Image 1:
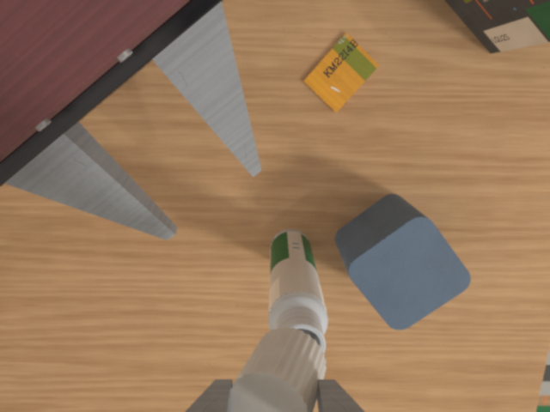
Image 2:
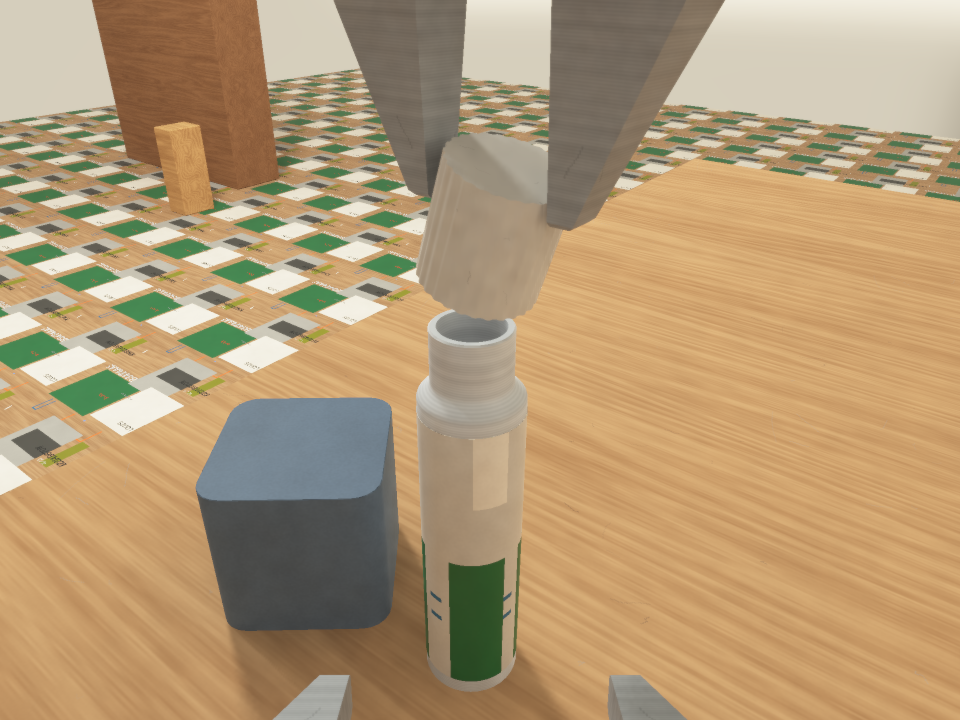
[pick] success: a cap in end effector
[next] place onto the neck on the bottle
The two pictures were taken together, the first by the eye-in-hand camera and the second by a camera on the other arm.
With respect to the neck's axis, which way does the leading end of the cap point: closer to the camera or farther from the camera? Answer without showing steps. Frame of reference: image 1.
farther

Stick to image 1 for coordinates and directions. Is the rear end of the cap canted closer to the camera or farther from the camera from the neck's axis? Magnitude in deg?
closer, 2.6°

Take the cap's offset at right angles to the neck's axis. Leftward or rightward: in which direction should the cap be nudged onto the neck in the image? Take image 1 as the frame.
Rightward

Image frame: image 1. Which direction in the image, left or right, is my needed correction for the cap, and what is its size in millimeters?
Right, 4 mm

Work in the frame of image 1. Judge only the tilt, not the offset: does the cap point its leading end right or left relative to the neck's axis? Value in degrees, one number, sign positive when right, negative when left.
17.8

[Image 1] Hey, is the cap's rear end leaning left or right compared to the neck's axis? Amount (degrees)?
left, 17.8°

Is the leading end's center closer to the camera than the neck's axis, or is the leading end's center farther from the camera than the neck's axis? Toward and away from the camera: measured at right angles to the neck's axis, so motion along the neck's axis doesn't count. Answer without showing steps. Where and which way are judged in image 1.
closer

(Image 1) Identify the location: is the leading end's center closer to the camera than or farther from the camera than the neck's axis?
closer

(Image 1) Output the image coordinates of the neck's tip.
(300, 346)

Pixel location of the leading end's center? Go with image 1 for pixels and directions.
(291, 359)

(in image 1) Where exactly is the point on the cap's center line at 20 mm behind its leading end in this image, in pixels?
(271, 401)

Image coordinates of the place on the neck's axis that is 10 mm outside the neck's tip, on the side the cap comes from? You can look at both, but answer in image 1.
(302, 364)

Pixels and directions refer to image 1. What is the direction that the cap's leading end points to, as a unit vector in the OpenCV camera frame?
[0.31, -0.23, 0.92]

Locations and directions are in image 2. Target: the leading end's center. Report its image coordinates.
(477, 280)

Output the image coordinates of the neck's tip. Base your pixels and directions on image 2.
(472, 325)

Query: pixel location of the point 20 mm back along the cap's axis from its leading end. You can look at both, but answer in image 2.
(506, 185)

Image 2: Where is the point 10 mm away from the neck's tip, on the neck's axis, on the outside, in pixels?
(472, 279)

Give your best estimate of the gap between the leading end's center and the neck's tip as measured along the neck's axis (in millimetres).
12 mm

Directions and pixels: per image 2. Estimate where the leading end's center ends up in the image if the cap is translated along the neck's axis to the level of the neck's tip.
(476, 337)

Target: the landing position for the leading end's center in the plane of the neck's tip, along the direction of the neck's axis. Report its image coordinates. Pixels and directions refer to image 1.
(289, 337)
